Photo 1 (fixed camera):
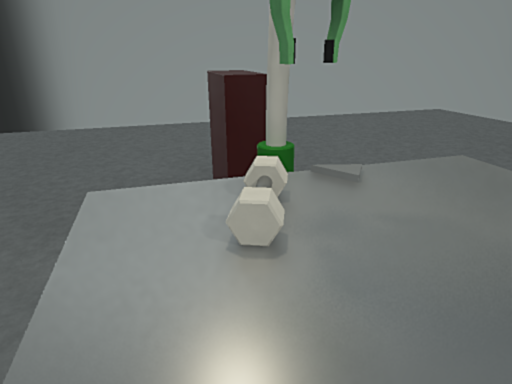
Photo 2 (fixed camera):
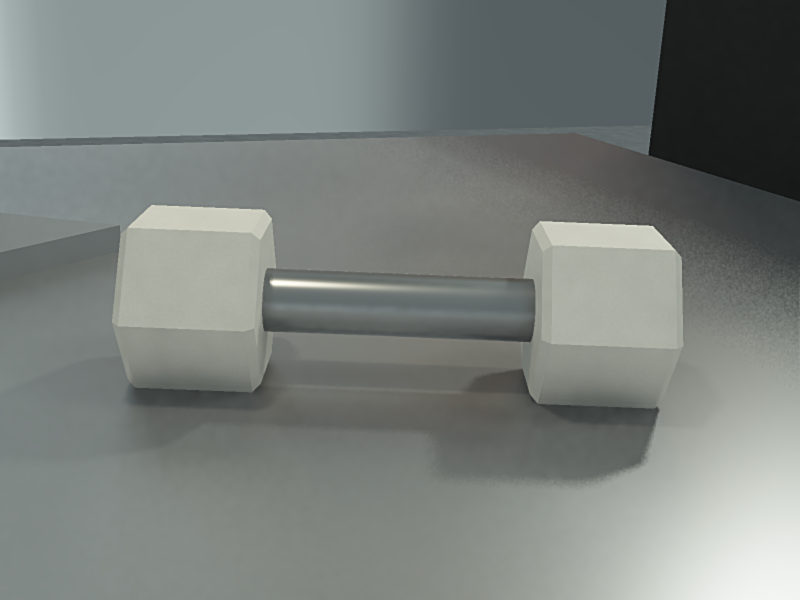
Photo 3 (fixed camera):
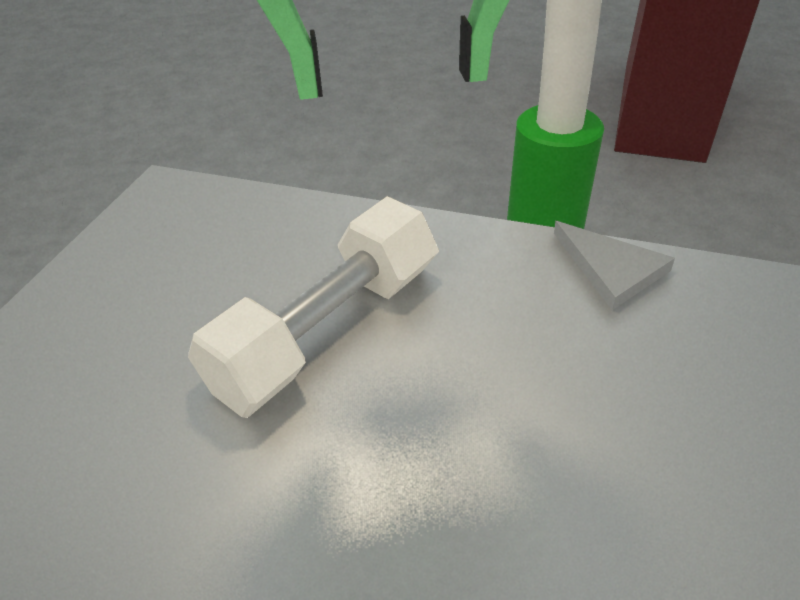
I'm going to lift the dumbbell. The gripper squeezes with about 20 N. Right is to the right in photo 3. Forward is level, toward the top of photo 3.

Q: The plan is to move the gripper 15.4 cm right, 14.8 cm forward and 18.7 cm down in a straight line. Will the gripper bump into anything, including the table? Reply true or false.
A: false
